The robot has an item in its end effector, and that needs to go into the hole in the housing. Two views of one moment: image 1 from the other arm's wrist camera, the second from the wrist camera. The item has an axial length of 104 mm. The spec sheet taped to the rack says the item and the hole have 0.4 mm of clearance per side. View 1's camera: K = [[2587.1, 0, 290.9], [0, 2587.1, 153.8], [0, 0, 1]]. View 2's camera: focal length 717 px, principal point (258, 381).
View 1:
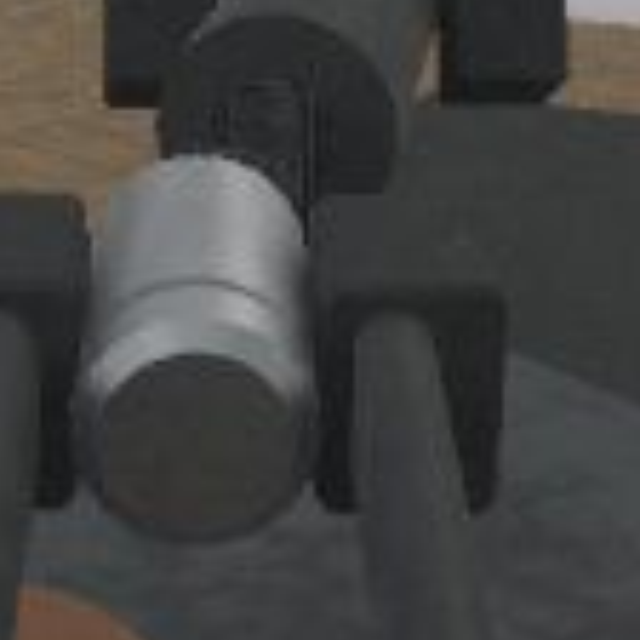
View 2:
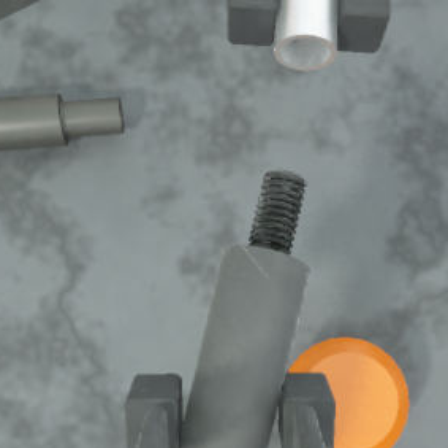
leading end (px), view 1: (235, 212)
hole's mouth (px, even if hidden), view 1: (197, 256)
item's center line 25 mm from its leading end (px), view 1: (285, 112)
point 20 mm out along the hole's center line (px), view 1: (198, 154)
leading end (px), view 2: (285, 178)
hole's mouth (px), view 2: (305, 53)
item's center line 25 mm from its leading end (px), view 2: (260, 285)
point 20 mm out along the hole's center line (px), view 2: (301, 140)
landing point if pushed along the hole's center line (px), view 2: (290, 68)
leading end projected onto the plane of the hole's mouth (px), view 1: (238, 351)
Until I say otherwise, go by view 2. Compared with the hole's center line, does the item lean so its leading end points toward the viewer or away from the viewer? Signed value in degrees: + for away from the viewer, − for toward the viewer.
0.3
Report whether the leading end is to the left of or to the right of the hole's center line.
left
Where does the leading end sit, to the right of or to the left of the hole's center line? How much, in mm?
3.2 mm left
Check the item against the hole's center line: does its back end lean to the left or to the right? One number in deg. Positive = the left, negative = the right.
10.3
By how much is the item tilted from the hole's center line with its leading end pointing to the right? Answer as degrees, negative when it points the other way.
10.3
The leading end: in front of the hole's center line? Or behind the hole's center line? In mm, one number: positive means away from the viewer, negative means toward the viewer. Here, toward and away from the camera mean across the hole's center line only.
6.4
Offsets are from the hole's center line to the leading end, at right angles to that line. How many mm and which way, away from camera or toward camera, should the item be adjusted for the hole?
6.4 mm toward the camera.
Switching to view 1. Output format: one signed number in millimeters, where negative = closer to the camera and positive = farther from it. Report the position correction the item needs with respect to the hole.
-6.6
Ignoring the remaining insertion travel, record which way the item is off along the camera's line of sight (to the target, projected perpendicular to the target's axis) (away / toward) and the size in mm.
Away, 6.6 mm
